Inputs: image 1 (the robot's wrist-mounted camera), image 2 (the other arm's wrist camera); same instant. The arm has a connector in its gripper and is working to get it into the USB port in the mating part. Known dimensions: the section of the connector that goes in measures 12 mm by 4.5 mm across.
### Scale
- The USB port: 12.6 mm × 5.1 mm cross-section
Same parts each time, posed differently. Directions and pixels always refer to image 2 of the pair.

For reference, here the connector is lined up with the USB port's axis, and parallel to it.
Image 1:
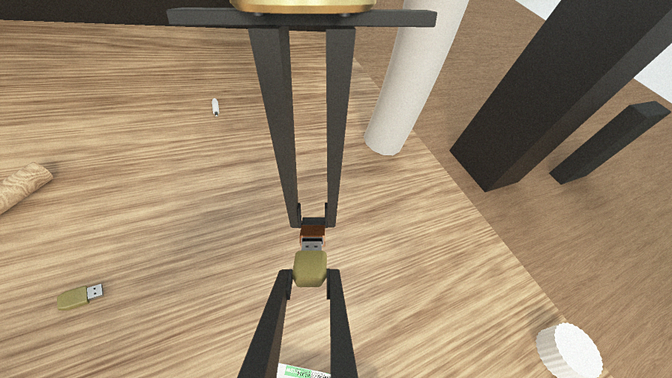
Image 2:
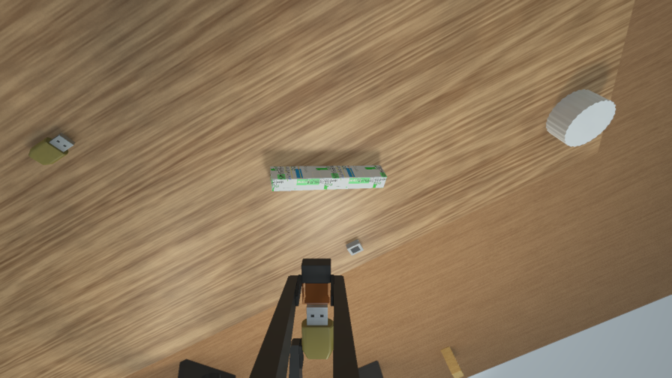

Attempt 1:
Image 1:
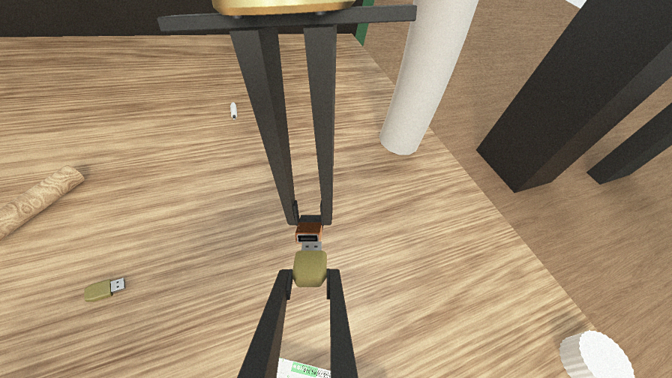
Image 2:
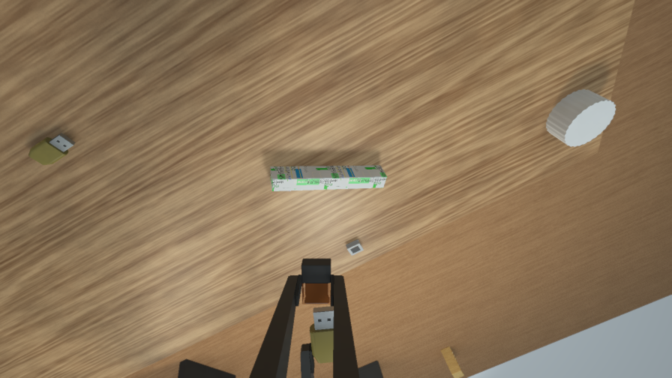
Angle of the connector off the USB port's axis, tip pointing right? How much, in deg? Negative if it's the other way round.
-4

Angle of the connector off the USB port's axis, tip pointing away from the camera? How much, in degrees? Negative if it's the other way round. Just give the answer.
0

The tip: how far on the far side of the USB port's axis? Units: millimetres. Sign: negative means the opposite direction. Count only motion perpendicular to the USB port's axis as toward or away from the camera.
0

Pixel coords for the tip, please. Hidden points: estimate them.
(323, 309)

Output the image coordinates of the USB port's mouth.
(317, 299)

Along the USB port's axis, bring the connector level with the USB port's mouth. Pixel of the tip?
(323, 299)

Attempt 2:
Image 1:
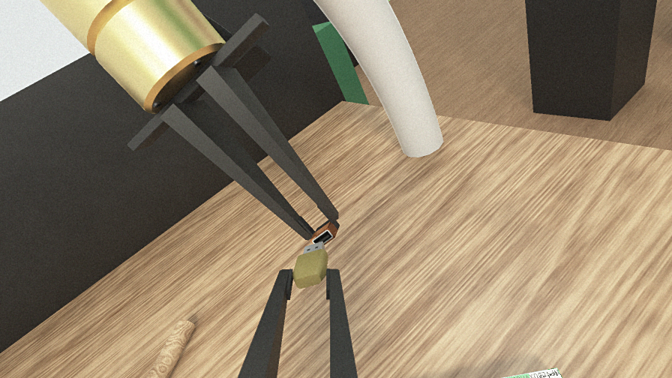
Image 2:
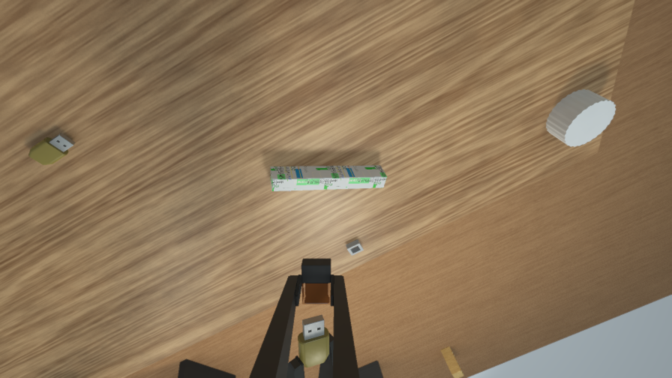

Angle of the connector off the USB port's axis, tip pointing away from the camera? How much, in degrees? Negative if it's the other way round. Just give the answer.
-10

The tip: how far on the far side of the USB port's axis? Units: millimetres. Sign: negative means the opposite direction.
-1

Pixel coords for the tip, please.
(313, 319)

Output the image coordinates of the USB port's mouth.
(317, 299)

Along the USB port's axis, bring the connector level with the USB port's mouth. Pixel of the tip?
(312, 301)

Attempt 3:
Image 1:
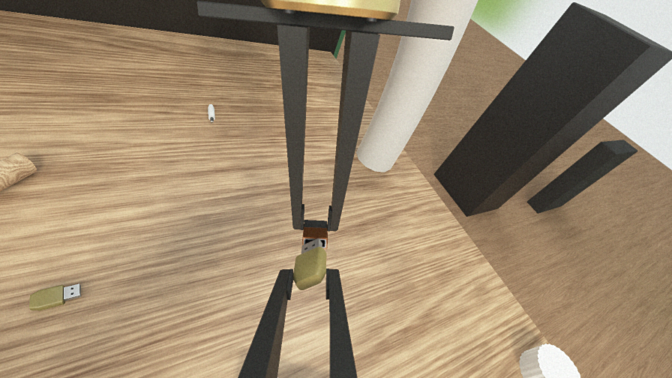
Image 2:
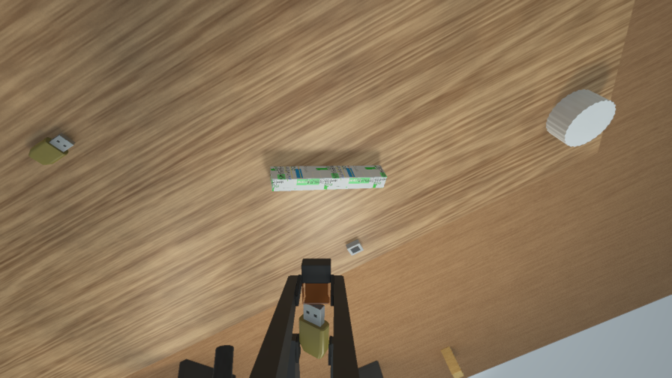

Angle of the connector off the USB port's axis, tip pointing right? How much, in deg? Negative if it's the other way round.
1

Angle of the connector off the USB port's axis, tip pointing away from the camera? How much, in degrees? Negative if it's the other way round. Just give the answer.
-4

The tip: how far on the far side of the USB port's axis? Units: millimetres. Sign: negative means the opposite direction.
0

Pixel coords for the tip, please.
(313, 303)

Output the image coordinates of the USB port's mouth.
(317, 299)

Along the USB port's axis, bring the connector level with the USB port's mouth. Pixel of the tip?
(313, 300)

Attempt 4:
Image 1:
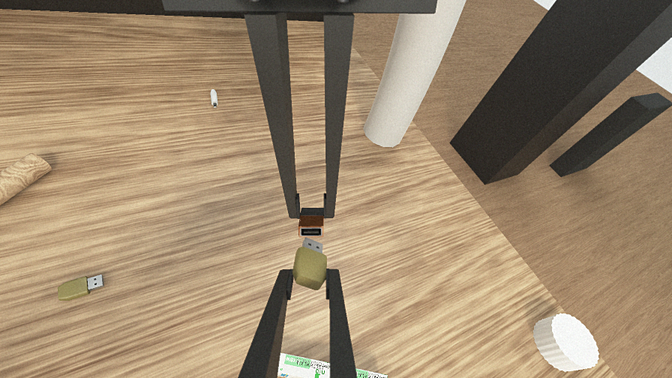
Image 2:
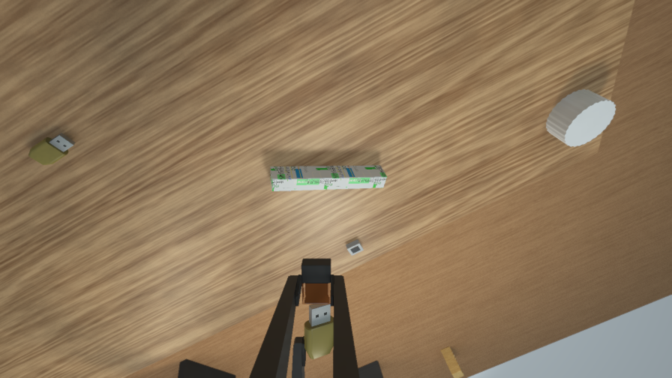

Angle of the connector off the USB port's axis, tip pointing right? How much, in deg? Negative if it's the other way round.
1

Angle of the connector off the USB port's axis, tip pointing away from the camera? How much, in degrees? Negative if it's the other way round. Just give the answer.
-1

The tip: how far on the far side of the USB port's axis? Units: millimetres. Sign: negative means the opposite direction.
4

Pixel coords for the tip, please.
(319, 304)

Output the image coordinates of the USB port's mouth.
(317, 299)

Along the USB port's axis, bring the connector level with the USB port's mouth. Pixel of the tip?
(319, 295)
